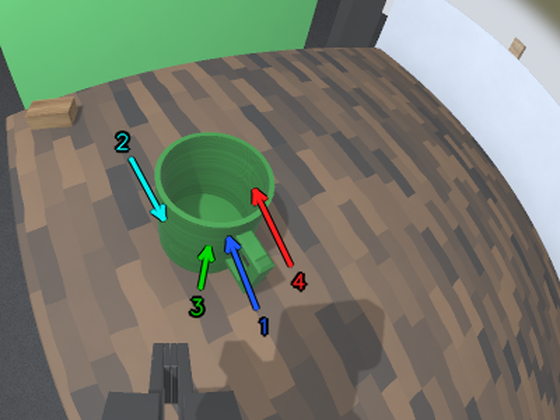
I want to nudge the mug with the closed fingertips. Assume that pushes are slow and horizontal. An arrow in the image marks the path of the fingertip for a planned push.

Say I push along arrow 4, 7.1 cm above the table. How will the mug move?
It slides, and turns counterclockwise by about 25° (seen from above).

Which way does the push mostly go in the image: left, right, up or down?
up

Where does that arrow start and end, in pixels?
From (290, 264) to (255, 190)
